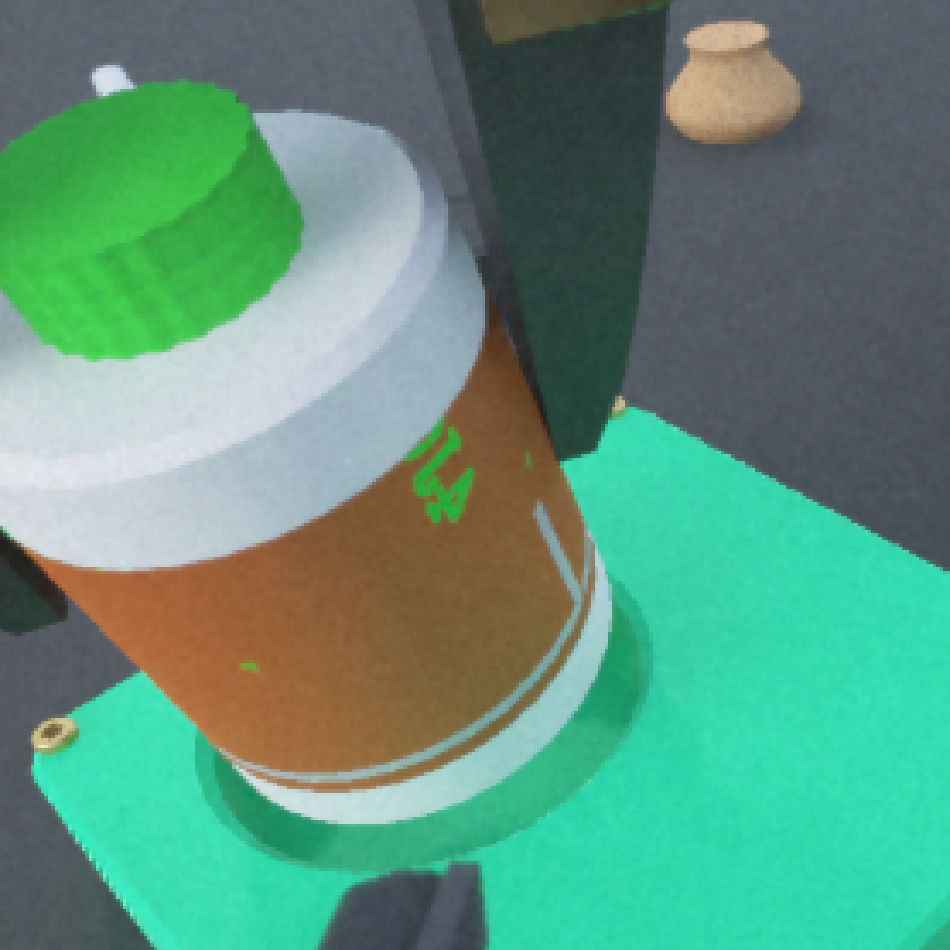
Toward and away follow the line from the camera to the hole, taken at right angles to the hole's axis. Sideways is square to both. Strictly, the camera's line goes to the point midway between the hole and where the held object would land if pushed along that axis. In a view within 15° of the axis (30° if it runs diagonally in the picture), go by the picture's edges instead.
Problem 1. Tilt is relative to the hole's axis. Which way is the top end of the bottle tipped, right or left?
It's tipped left.

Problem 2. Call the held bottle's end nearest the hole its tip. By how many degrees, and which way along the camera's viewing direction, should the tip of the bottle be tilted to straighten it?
8° toward the camera

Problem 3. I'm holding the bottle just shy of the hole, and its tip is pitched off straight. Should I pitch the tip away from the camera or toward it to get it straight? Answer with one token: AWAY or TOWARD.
TOWARD
